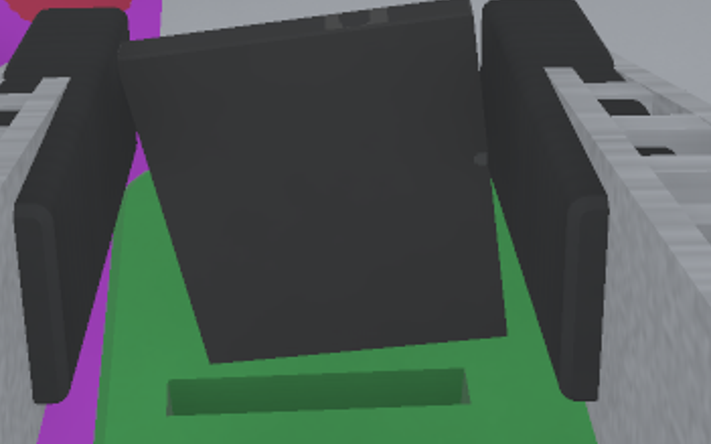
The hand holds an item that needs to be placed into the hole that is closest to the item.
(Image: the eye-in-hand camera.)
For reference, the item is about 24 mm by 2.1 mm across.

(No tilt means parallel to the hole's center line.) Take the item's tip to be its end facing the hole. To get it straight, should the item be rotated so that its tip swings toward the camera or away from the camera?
Away from the camera
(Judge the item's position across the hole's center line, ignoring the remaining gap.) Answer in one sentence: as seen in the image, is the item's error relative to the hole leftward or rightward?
Its error is rightward.
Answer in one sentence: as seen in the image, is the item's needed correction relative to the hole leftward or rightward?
Its needed correction is leftward.
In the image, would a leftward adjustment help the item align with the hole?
Yes
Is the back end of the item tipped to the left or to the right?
left
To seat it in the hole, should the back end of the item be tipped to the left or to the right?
right
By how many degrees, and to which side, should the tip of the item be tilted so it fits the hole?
8° to the left
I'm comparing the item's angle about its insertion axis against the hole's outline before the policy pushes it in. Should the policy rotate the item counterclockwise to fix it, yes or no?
Yes.
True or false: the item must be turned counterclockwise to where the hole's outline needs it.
True
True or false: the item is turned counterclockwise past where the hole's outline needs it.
False
